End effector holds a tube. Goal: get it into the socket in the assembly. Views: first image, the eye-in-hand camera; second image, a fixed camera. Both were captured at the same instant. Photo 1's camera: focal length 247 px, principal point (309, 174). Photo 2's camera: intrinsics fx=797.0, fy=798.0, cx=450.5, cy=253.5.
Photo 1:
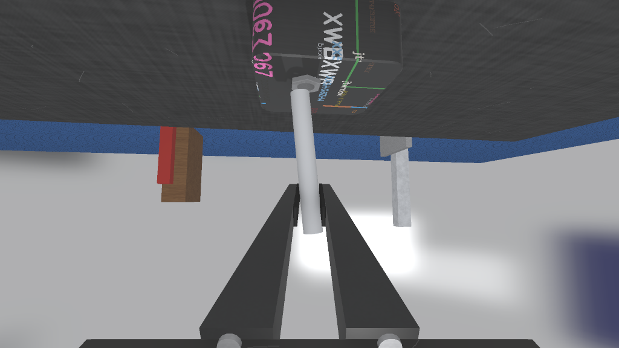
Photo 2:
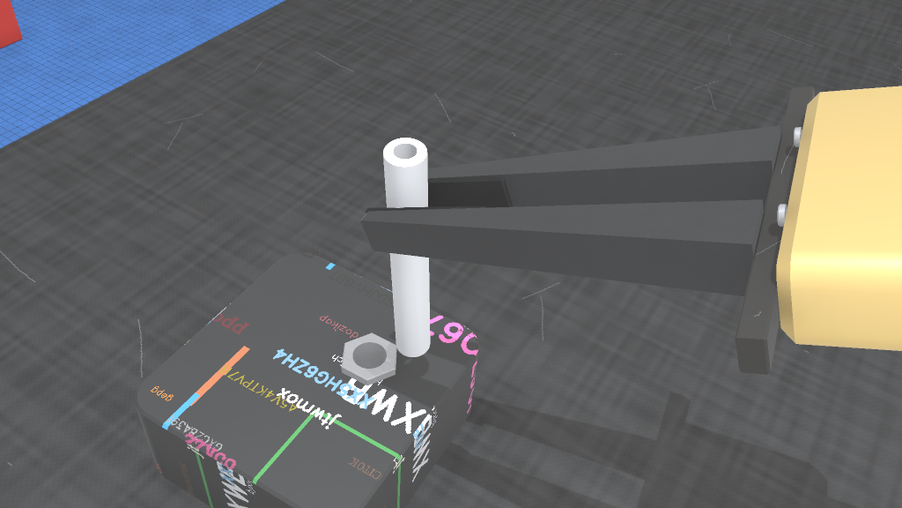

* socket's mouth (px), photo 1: (305, 87)
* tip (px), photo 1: (299, 92)
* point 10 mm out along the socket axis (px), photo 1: (305, 100)
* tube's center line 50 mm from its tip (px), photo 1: (306, 165)
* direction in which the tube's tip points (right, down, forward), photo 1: [-0.10, -0.99, 0.09]
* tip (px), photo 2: (413, 343)
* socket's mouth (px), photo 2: (369, 355)
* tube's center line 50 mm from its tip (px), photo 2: (409, 253)
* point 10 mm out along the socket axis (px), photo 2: (369, 338)
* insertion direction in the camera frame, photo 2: [-0.06, 0.73, 0.68]
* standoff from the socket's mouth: 11.9 mm
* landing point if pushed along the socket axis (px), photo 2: (412, 363)
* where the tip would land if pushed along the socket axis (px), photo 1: (299, 76)
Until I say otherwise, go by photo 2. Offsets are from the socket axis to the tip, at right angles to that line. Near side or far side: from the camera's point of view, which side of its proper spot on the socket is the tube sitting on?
Near side
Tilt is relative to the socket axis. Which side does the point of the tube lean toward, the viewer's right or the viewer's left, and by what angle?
The viewer's right, 3.1°
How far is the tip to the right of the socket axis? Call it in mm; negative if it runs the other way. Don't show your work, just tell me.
16.5
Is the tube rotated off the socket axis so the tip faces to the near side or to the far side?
far side
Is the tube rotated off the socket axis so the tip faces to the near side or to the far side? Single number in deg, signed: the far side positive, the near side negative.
4.6
